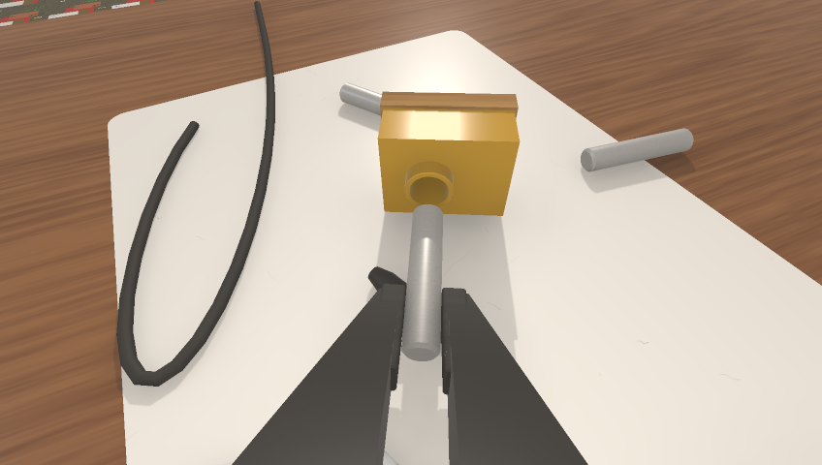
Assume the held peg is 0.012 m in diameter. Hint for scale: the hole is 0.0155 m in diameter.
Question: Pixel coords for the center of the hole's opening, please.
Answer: (429, 191)
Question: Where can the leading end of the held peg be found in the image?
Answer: (428, 212)
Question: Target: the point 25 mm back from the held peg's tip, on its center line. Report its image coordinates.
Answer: (425, 263)
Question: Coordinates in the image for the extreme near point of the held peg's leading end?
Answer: (428, 204)
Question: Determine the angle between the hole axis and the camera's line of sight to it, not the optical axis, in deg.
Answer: 44
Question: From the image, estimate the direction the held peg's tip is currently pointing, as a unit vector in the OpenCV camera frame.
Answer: [0.07, -0.76, 0.65]
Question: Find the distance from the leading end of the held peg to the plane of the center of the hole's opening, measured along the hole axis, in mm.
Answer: 5
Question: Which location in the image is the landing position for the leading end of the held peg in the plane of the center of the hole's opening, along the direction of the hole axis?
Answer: (428, 204)
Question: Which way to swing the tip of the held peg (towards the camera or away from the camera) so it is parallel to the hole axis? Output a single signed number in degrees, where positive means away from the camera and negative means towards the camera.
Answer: 0
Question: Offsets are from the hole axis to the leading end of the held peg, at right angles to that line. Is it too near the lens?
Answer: No
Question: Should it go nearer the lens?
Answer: Yes
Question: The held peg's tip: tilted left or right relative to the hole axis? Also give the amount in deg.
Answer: 0°
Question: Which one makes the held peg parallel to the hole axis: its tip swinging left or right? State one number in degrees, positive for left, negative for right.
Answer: 0
